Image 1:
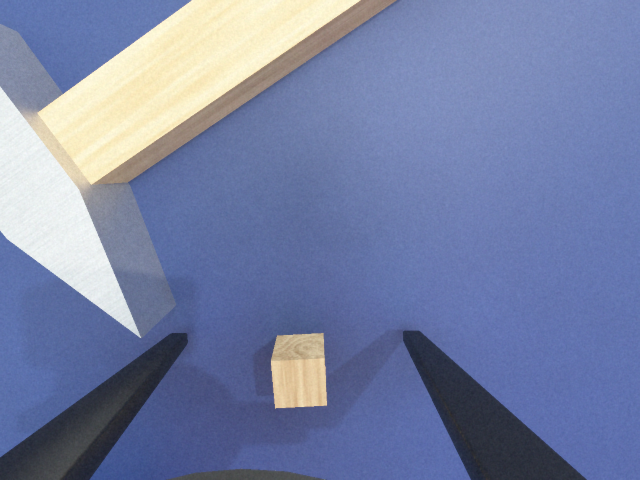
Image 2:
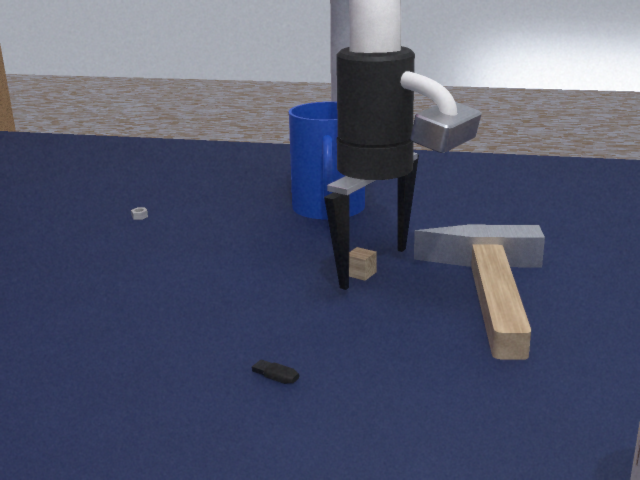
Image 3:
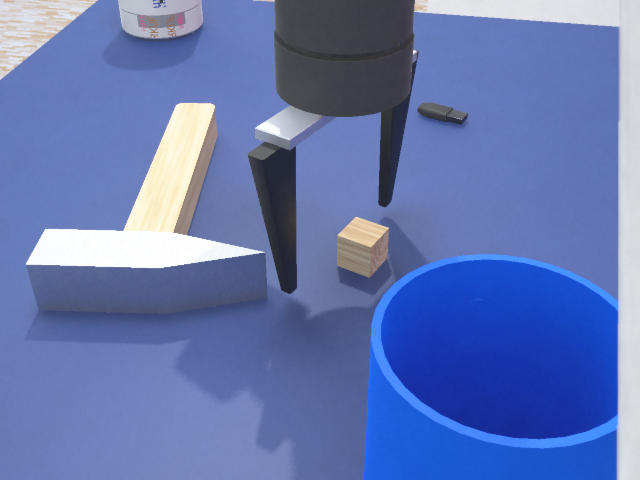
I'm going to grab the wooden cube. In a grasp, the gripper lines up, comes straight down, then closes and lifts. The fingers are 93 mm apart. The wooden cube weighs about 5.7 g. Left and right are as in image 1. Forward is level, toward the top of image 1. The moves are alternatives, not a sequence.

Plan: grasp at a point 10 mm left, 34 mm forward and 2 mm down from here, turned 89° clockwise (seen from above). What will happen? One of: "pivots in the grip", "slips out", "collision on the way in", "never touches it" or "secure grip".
collision on the way in

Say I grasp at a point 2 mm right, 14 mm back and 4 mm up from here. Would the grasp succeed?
Yes.

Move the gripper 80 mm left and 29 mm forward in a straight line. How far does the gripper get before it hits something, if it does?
All the way

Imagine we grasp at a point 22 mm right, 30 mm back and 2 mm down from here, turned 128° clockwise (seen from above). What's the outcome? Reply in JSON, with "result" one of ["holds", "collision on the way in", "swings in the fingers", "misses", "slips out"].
{"result": "misses"}

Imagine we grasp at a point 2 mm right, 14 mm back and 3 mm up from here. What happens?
It's held firmly, and lifts cleanly.

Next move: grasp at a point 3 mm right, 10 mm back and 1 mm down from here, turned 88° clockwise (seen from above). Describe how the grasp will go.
It's held firmly, and lifts cleanly.

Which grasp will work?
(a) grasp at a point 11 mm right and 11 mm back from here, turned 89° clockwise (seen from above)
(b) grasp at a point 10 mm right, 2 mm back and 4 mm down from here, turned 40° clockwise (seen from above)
(a)

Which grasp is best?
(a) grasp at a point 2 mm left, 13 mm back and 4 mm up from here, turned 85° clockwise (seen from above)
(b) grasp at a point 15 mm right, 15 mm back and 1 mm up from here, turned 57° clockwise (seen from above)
(a)

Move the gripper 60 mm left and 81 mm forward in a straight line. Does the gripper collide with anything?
Yes

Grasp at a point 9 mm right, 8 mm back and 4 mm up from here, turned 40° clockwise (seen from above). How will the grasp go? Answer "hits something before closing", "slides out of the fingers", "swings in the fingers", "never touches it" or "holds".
slides out of the fingers

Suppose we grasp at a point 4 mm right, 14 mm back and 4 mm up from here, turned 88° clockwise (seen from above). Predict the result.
It's held firmly, and lifts cleanly.

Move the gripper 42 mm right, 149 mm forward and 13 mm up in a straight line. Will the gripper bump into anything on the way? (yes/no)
yes
